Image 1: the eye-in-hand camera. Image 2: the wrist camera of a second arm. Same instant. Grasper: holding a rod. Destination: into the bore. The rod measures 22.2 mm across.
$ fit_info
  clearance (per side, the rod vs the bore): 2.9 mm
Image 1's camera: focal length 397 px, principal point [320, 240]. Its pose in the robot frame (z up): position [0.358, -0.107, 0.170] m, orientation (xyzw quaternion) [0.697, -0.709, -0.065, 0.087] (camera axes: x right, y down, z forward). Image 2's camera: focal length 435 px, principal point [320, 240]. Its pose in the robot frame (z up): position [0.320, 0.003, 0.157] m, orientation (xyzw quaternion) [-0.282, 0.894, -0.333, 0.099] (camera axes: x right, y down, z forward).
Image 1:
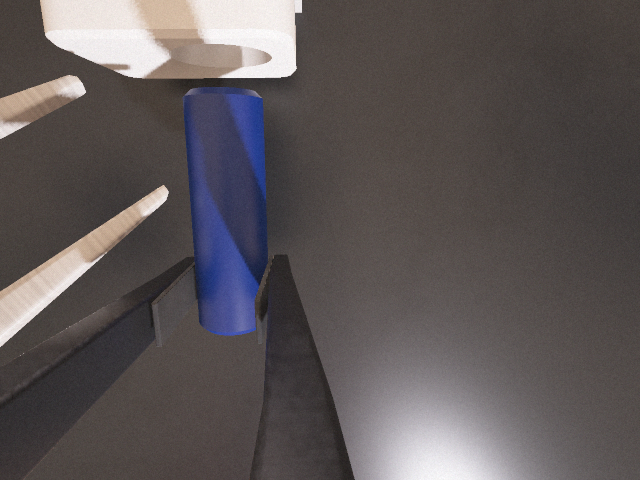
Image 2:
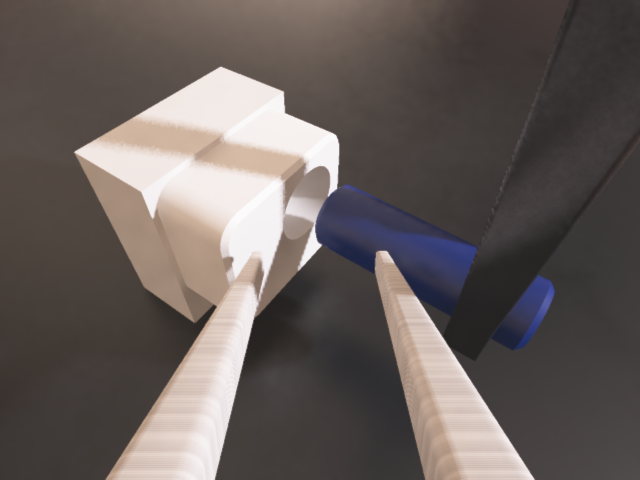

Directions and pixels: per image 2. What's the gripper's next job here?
It's lined up and straight, so guide it straight in.
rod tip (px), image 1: [223, 91]
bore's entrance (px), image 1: [221, 57]
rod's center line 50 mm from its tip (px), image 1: [232, 262]
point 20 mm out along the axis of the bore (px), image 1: [226, 130]
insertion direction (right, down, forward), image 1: [-0.01, -0.98, -0.21]
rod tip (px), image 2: [330, 212]
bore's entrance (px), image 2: [308, 203]
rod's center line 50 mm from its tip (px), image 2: [469, 284]
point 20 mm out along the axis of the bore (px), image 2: [357, 228]
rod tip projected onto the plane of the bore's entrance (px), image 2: [308, 201]
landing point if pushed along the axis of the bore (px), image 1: [221, 56]
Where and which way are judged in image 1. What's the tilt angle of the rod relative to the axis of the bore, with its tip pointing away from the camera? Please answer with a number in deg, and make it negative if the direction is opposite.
0
